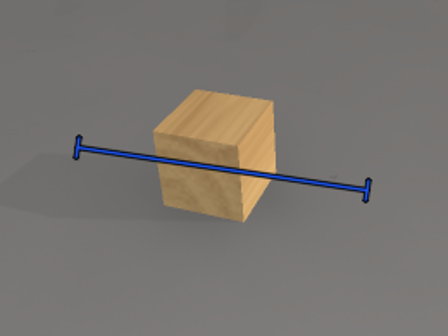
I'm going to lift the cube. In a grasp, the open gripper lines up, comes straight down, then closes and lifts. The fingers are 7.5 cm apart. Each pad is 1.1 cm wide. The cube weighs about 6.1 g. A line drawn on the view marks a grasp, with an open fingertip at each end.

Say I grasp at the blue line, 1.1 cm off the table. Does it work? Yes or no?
Yes
